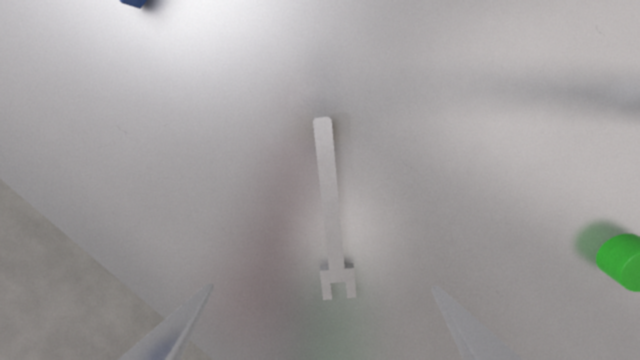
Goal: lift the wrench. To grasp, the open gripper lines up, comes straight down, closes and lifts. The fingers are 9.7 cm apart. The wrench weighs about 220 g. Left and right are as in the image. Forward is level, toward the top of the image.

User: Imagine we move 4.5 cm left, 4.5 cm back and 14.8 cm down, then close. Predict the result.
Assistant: A finger hits the wrench on the way in.

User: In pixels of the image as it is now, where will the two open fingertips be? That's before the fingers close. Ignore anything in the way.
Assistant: (221, 222) and (326, 223)

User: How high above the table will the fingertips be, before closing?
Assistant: 0.6 cm

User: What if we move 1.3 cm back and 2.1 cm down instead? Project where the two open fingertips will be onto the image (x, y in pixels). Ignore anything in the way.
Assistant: (229, 281) and (415, 283)

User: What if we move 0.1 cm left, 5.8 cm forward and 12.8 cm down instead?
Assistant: (257, 113) and (385, 114)

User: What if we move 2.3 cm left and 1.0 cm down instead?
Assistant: (171, 272) and (376, 274)

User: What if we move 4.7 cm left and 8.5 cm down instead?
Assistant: (185, 206) and (325, 207)
